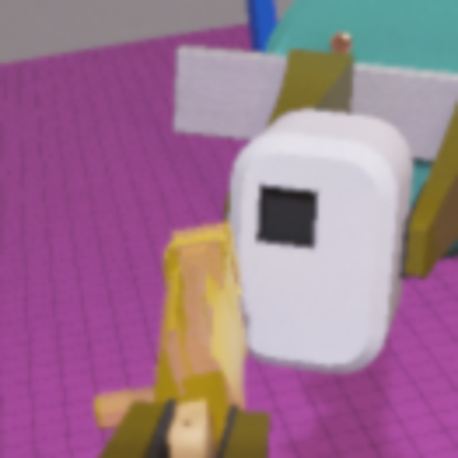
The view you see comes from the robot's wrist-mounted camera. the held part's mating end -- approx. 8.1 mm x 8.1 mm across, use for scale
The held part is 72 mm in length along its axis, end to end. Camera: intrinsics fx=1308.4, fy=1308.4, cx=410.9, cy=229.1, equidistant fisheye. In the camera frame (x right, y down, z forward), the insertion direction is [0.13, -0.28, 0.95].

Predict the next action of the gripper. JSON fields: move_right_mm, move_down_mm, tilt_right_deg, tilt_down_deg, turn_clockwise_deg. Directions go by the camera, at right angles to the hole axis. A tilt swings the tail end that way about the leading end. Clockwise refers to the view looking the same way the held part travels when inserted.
{"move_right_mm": 11.1, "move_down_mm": -5.1, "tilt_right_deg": -15, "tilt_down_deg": -2, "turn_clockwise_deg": 13}
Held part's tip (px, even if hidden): [207, 252]
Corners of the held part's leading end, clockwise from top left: [175, 231], [229, 222], [239, 273], [185, 282]
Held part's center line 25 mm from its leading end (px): [204, 321]
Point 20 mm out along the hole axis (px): [252, 259]
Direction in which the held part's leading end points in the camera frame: [-0.13, -0.32, 0.94]
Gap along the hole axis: 2.0 mm
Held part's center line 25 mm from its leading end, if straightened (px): [152, 312]
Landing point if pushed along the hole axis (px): [211, 248]
